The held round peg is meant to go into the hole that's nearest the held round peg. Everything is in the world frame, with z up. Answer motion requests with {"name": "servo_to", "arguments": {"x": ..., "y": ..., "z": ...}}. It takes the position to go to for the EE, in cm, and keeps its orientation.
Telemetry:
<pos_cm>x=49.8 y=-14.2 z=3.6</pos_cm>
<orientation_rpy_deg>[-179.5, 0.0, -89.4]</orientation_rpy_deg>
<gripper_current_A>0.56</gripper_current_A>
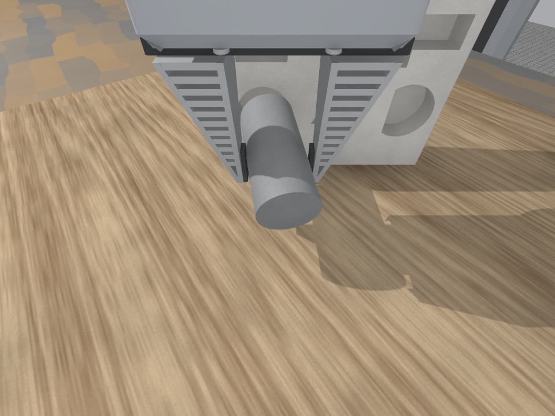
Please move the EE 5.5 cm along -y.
{"name": "servo_to", "arguments": {"x": 49.8, "y": -19.7, "z": 3.6}}
